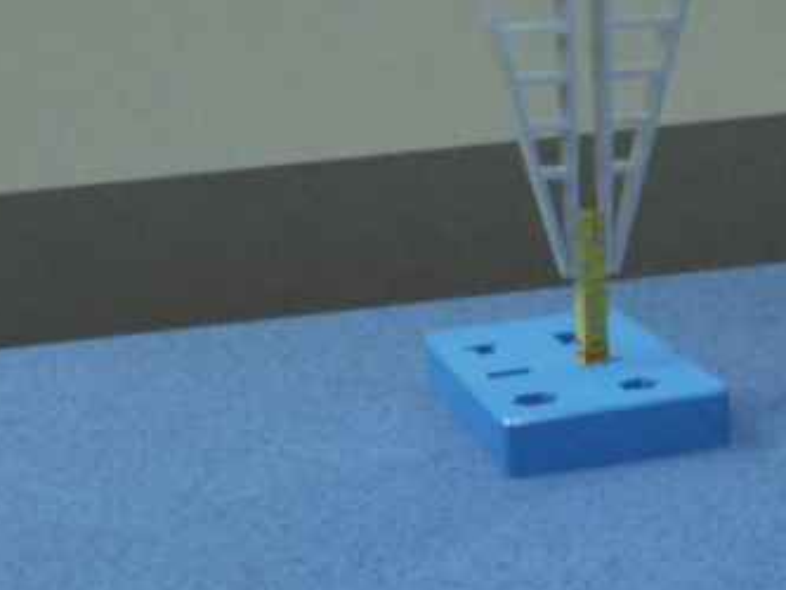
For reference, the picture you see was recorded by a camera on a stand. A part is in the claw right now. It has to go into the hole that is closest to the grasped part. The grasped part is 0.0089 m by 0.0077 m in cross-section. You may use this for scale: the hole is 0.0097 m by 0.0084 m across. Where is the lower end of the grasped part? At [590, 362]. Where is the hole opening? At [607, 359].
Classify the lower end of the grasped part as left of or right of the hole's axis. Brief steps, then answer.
Tip at [590, 362], hole at [607, 359]
Gap along the axis ≈ 0.3 mm
Pushed straight in, it lands at [590, 363]
Its miss has a component of 17.2 px left
Scale that way ≈ 3.74 px/mm
Offset = 17.2 / 3.74 = 4.6 mm
Final answer: Left
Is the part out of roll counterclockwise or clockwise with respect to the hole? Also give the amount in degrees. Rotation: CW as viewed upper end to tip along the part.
Hard to tell from this view: probably between 25° clockwise and 8° counterclockwise. I'd look again from closer, or from another side.
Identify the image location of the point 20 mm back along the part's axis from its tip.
[588, 288]
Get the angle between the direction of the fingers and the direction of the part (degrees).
0
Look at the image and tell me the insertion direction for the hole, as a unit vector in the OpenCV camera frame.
[0.08, 0.94, 0.34]
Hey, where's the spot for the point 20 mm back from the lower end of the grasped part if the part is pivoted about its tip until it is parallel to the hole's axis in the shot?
[585, 288]
